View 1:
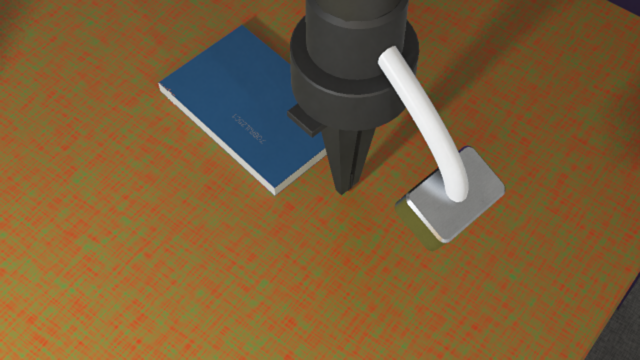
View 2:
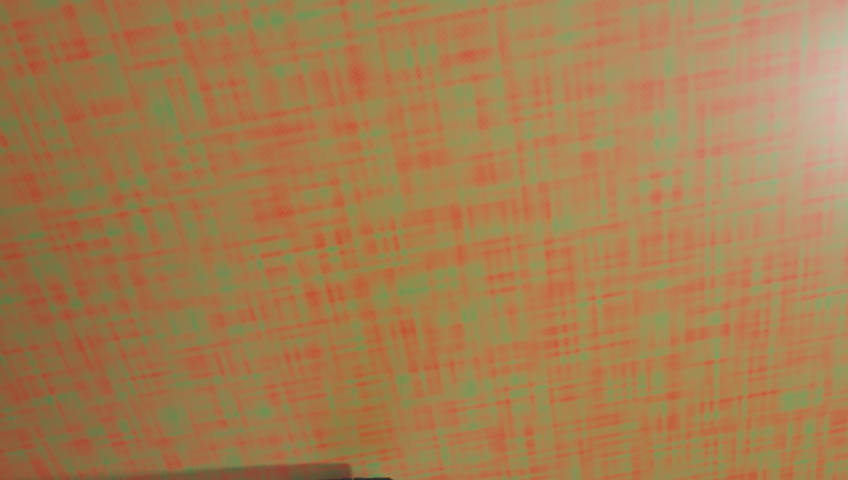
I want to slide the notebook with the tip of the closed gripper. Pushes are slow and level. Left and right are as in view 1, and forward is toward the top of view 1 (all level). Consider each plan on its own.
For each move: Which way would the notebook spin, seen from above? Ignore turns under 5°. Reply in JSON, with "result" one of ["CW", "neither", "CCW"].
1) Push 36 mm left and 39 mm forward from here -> {"result": "neither"}
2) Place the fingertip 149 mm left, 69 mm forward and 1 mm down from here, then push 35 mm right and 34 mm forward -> {"result": "CW"}
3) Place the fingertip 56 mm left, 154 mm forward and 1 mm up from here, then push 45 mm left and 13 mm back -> {"result": "CCW"}
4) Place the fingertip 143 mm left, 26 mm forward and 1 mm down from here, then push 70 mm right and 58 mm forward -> {"result": "CW"}
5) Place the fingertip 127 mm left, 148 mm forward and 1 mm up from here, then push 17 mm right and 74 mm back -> {"result": "CCW"}
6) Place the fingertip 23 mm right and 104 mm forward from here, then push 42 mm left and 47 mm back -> {"result": "CW"}
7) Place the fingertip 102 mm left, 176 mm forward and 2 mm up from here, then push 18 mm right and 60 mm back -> {"result": "neither"}
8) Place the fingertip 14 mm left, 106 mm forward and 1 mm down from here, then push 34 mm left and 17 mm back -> {"result": "neither"}
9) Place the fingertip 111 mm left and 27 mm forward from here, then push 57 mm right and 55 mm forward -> {"result": "CCW"}
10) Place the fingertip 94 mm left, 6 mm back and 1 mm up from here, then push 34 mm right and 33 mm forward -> {"result": "CCW"}
